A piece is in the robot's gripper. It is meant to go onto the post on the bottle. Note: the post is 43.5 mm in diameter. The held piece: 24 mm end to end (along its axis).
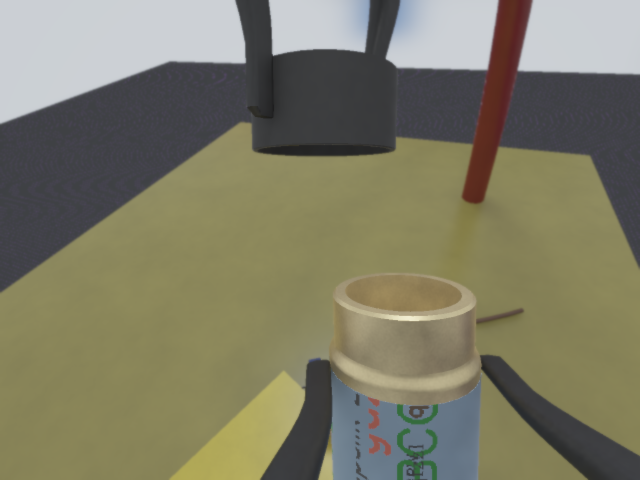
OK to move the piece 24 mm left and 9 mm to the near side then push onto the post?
No. That move goes the wrong way. Shift the piece 24 mm right and 9 mm to the near side. Then push it straight on.

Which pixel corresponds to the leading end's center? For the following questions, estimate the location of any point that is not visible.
(323, 151)

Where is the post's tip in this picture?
(401, 290)

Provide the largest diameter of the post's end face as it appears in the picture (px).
137

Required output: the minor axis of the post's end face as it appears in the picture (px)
43

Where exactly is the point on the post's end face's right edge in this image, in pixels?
(469, 290)

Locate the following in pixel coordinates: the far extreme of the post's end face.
(394, 272)

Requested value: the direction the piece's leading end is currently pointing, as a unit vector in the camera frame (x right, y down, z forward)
[0.00, 0.99, 0.14]

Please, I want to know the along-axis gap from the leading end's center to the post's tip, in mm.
45

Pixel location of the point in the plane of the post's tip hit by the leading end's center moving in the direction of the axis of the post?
(327, 281)

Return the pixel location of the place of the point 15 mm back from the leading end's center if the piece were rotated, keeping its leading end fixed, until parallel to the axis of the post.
(322, 105)

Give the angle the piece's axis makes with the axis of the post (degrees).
2
